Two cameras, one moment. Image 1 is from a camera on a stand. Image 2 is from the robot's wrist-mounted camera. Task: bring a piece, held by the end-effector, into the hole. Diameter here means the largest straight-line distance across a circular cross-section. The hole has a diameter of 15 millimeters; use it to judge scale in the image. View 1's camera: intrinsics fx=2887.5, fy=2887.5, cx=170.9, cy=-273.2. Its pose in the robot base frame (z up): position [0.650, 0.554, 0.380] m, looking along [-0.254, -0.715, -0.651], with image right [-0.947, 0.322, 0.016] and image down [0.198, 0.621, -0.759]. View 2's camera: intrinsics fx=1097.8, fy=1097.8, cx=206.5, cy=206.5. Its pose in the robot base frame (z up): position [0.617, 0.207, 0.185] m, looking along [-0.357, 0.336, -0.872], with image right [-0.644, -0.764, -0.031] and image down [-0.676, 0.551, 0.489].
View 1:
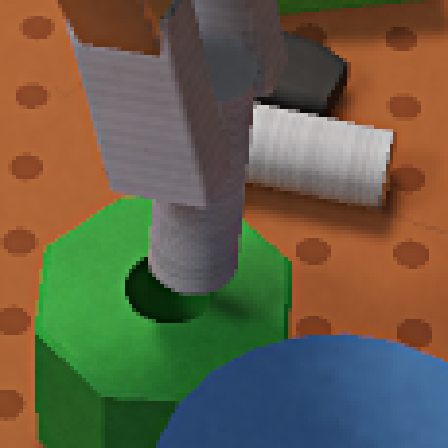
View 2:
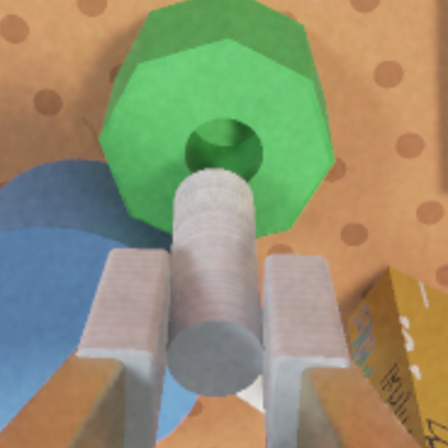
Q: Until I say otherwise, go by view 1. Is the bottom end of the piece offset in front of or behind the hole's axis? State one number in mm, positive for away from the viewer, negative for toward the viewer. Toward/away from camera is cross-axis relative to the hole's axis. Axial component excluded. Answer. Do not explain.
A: -3

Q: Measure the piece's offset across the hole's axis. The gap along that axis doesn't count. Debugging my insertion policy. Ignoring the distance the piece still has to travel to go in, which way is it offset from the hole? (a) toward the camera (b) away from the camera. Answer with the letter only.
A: a

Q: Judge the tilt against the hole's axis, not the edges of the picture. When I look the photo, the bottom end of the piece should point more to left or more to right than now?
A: right

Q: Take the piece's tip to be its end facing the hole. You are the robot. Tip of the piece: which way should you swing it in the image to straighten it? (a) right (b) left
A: a

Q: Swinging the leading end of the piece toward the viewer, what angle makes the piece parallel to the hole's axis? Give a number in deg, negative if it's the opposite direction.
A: -1

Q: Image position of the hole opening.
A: (169, 287)

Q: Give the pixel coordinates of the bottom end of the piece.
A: (193, 259)

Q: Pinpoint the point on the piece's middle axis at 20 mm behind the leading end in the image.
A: (200, 177)

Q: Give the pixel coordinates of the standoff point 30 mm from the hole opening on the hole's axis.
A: (172, 168)

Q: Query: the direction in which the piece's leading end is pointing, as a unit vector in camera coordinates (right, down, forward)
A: [-0.06, 0.77, 0.64]

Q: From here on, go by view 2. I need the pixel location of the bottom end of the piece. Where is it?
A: (213, 203)

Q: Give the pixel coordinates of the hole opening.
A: (223, 154)

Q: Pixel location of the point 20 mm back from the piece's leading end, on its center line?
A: (214, 264)

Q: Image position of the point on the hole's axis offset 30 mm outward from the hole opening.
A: (220, 235)

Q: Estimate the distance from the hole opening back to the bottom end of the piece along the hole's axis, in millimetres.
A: 11

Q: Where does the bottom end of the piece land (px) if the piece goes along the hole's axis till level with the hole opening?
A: (215, 175)

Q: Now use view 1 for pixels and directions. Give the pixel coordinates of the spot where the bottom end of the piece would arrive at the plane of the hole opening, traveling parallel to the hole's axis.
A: (191, 302)
